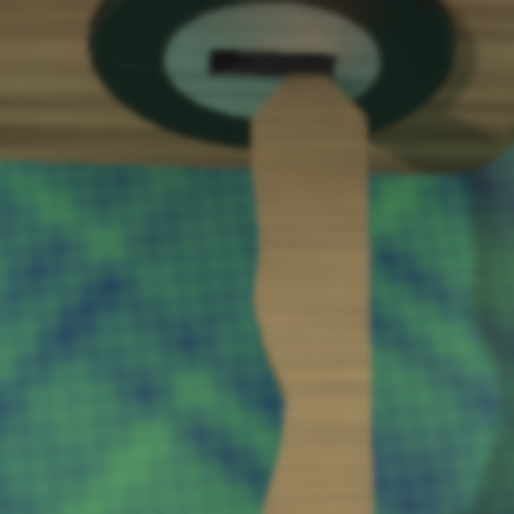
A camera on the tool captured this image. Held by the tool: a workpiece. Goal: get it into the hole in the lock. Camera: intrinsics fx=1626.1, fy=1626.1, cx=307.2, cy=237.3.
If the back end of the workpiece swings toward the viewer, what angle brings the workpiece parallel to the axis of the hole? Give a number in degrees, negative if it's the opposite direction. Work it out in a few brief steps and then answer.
If it were straight, the workpiece would be seen about 58° from end-on
It's seen about 61° from end-on
Its back end leans 61 - 58 = 3° away from the viewer, so its tip points toward the viewer
Final answer: +3
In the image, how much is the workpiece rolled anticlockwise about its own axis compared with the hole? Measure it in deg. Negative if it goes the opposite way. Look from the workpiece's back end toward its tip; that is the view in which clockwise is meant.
+5
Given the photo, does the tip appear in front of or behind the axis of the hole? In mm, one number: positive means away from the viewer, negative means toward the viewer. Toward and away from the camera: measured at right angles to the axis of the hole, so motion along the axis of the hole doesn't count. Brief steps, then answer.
Tip at (307, 83), hole at (272, 63)
Gap along the axis ≈ 0.2 mm
Pushed straight in, it lands at (307, 80)
Its miss has a component of 16.6 px away from the viewer
Scale that way ≈ 8.64 px/mm
Offset = 16.6 / 8.64 = 1.9 mm
Final answer: +1.9
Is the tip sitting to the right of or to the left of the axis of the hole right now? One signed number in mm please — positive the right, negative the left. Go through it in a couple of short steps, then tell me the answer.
Tip at (307, 83), hole at (272, 63)
Gap along the axis ≈ 0.2 mm
Pushed straight in, it lands at (307, 80)
Its miss has a component of 35.2 px to the right
Scale that way ≈ 16.23 px/mm
Offset = 35.2 / 16.23 = 2.2 mm
Final answer: +2.2
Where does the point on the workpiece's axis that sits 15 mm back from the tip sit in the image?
(307, 309)
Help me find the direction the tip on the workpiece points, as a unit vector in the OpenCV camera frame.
[0.00, -0.92, 0.39]
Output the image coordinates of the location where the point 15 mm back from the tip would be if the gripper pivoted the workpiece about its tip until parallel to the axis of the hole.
(309, 304)
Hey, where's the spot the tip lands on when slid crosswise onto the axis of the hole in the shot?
(272, 66)
